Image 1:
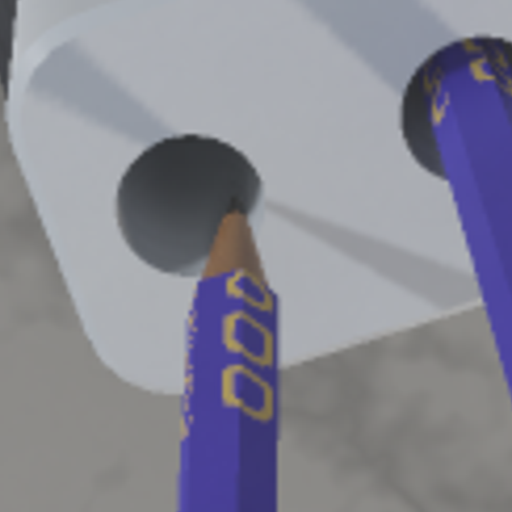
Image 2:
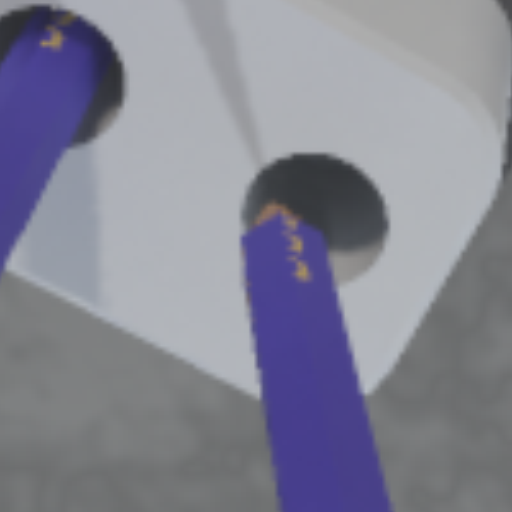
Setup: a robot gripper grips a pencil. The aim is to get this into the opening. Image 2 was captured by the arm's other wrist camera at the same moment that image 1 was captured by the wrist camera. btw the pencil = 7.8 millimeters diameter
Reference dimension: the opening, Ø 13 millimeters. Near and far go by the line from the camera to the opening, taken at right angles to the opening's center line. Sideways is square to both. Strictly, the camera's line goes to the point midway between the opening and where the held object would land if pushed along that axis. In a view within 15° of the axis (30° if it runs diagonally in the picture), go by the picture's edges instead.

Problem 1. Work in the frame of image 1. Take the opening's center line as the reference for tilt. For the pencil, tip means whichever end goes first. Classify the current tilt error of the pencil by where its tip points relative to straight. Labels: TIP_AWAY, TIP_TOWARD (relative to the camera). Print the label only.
TIP_TOWARD
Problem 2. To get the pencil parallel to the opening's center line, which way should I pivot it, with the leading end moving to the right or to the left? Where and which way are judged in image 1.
Left
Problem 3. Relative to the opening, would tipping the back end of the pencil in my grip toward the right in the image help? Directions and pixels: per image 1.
Yes
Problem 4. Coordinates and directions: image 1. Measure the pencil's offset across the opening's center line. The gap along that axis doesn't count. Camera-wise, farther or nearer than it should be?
Nearer
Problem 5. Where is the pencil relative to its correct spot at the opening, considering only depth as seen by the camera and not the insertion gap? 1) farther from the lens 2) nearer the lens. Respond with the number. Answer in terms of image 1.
2
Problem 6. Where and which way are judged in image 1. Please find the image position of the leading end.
(236, 198)
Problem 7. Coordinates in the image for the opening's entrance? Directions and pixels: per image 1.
(190, 206)
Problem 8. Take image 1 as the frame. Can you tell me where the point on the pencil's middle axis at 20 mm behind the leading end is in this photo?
(232, 333)
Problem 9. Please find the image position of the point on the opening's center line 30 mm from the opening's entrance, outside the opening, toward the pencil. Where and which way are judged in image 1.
(199, 360)
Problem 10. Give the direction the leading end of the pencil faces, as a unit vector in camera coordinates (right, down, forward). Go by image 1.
[0.05, -0.70, 0.71]
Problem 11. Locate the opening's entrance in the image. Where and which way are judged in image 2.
(315, 221)
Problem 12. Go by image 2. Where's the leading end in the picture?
(272, 203)
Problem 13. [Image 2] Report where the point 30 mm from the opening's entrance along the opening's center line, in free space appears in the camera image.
(280, 348)
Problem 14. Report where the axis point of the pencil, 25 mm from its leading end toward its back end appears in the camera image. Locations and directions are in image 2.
(288, 286)
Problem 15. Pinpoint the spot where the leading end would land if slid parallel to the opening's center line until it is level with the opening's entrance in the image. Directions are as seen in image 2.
(273, 198)
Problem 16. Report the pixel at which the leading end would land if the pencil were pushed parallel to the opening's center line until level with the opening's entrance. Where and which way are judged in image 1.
(235, 192)
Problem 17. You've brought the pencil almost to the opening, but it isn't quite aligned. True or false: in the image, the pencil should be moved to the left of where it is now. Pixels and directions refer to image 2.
False
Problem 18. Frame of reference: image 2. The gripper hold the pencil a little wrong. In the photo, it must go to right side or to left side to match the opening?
Right side
